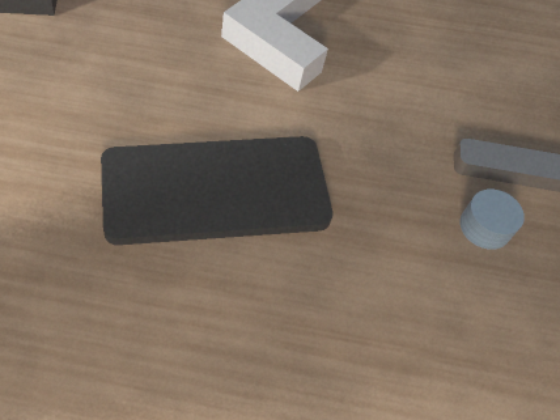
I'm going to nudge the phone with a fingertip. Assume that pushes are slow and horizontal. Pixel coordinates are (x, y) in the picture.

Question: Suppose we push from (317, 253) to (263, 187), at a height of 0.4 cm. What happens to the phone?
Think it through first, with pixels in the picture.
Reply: In the picture, it goes mostly up.
The center of mass is at (214, 188).
The push's line passes right of the center of mass.
Pushing up, right of the center of mass, turns it counterclockwise.
Answer: It slides, and turns counterclockwise by about 20° (seen from above).
